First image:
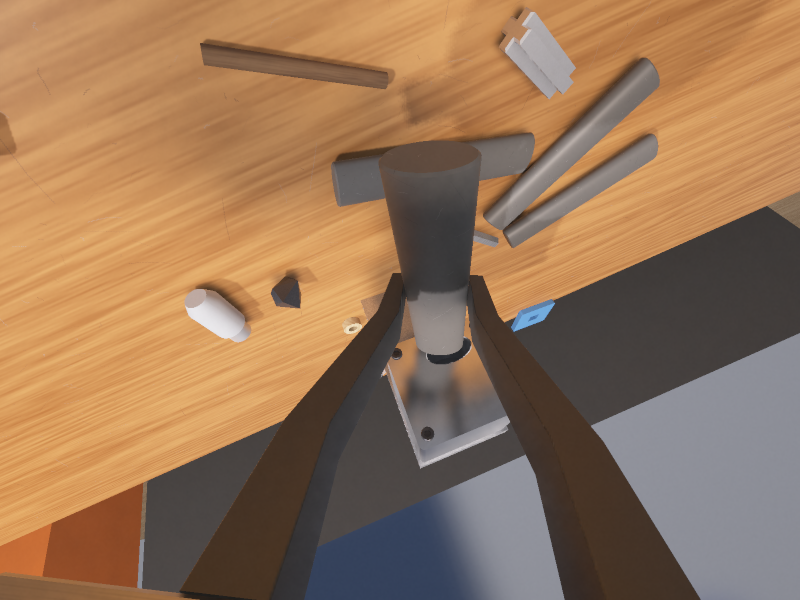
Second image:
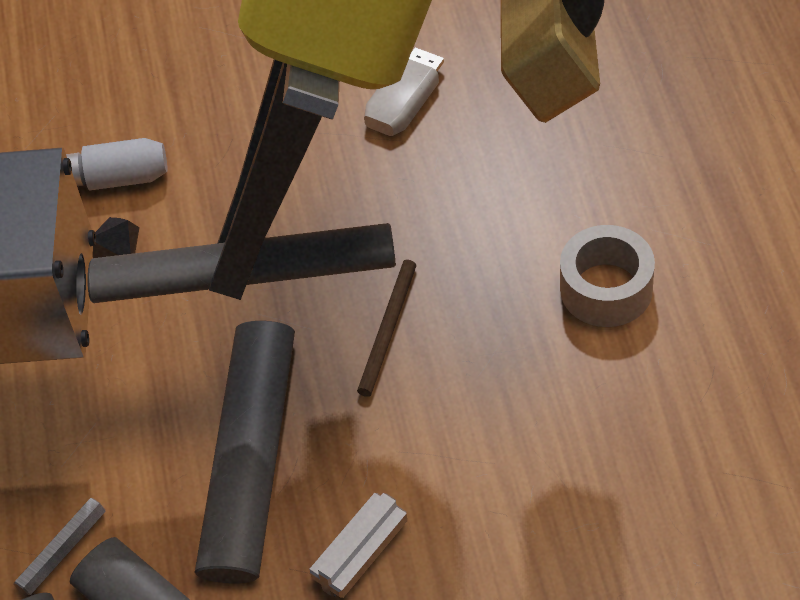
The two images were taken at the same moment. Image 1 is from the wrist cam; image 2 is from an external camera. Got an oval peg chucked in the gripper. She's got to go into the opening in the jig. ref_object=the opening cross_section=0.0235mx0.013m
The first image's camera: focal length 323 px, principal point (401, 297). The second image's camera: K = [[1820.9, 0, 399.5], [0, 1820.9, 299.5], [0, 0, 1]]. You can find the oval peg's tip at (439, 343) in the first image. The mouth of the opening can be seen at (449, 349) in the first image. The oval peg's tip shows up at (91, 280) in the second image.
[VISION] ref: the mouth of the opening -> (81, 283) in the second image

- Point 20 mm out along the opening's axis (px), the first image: (452, 332)
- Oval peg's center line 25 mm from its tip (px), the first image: (438, 321)
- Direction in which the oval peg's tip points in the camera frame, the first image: [0.12, 0.52, 0.85]
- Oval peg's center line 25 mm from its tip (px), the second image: (162, 272)
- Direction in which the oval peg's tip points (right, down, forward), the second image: [-0.99, 0.12, -0.02]
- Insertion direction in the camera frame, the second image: [-1.00, 0.08, 0.03]
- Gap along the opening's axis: 2.5 mm
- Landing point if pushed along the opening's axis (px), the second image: (84, 281)
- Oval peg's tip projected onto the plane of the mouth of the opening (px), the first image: (439, 345)
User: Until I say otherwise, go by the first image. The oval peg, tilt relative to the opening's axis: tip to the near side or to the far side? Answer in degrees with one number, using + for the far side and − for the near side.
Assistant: 1
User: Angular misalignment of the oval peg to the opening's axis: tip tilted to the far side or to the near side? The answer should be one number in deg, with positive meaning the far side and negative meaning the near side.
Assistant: 1
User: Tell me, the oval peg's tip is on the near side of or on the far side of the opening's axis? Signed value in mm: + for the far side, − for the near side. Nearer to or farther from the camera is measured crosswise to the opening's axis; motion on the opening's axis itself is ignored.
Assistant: 1.3
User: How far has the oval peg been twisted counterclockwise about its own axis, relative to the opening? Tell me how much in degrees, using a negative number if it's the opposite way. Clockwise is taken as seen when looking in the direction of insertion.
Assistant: -25
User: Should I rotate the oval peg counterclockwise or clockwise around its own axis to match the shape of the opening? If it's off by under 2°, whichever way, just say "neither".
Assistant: Counterclockwise
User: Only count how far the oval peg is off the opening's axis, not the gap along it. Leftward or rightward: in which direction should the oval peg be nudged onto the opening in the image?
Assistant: Rightward
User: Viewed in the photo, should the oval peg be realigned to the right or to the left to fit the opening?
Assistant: Right
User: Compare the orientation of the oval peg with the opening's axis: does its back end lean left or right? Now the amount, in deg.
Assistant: Left, 4°
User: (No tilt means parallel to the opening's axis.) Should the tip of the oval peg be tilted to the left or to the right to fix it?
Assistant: The tip should be tilted to the left.
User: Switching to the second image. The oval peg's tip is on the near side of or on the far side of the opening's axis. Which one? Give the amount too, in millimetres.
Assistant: Far side, 5.3 mm
